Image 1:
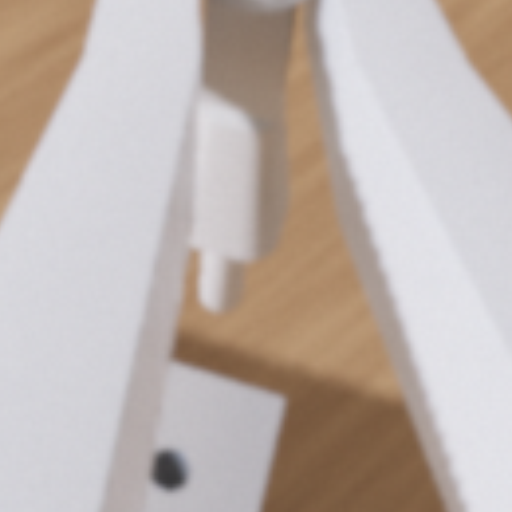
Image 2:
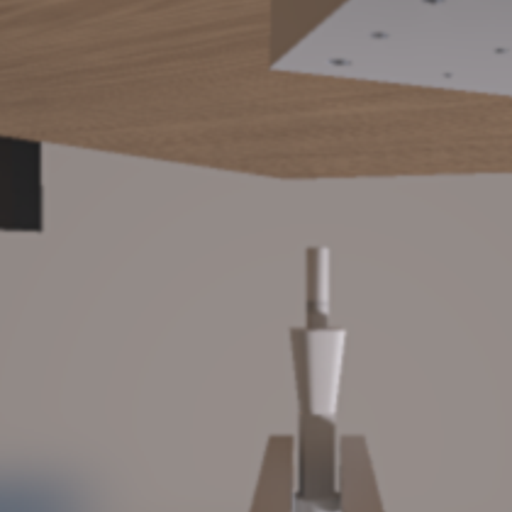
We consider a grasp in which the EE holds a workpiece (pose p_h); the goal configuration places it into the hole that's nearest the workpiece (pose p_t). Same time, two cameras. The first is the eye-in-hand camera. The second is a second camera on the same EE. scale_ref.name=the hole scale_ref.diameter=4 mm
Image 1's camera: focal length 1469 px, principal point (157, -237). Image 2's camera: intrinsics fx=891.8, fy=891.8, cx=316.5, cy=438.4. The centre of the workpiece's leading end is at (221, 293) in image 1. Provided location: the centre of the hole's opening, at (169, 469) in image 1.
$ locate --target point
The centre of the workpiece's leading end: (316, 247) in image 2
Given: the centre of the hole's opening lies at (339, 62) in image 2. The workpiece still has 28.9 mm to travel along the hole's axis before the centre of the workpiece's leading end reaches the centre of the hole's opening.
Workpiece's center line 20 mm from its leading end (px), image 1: (235, 158)
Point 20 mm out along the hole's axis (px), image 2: (332, 192)
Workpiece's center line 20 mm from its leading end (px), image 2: (316, 366)
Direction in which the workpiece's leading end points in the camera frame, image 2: [0.00, -0.98, -0.19]
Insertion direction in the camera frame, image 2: [0.05, -0.98, -0.19]
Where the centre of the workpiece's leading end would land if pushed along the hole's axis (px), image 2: (325, 65)
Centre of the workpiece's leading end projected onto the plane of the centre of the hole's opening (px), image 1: (191, 444)

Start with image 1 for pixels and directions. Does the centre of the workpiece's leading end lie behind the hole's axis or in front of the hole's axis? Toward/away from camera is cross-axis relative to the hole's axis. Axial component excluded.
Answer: Behind

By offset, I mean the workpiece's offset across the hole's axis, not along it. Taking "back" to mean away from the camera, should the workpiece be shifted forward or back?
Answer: forward

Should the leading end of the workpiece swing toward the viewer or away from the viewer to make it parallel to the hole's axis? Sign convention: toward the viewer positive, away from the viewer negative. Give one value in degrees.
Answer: 1

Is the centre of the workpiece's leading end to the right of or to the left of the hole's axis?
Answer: Right

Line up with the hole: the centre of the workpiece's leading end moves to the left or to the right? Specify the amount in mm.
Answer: 1.6 mm left

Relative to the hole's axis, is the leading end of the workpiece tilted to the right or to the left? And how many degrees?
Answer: 3° right

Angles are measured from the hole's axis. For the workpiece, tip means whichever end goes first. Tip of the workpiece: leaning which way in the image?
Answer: Right
